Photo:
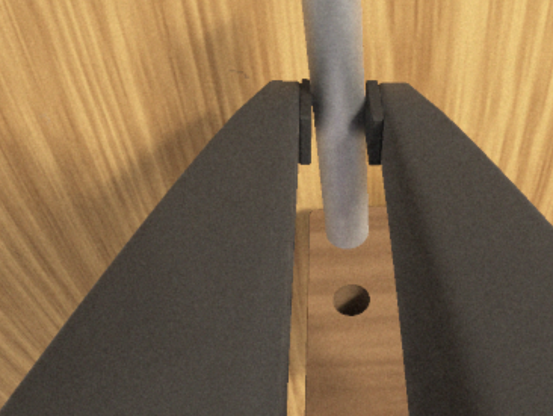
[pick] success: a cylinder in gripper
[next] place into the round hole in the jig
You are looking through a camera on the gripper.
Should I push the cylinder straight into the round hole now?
Yes. It's lined up and straight, so push it straight in.

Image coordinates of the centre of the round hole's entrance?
(351, 299)

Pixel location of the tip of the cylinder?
(347, 231)

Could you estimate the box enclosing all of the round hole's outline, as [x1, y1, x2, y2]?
[332, 284, 370, 315]

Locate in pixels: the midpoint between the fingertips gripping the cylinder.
(338, 101)

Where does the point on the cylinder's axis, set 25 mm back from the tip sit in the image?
(342, 164)

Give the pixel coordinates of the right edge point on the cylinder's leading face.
(368, 230)

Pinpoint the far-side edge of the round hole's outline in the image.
(350, 284)

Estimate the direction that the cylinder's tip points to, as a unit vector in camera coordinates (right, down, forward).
[0.07, 0.76, 0.64]

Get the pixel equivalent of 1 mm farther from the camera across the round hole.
2.9

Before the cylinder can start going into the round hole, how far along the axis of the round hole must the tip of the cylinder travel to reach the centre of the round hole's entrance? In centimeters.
3.40 cm

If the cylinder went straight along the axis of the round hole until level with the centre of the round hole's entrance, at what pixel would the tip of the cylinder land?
(351, 300)
